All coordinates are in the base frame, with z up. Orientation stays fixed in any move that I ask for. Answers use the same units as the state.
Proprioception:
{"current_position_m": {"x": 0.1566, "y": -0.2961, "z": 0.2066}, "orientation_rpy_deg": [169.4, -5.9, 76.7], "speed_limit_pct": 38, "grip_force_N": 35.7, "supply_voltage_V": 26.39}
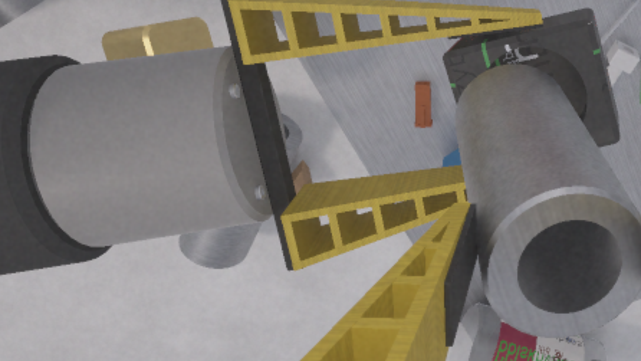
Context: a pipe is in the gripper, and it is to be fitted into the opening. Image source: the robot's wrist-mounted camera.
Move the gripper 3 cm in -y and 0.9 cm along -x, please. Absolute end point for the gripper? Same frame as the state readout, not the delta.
{"x": 0.1476, "y": -0.3261, "z": 0.2066}
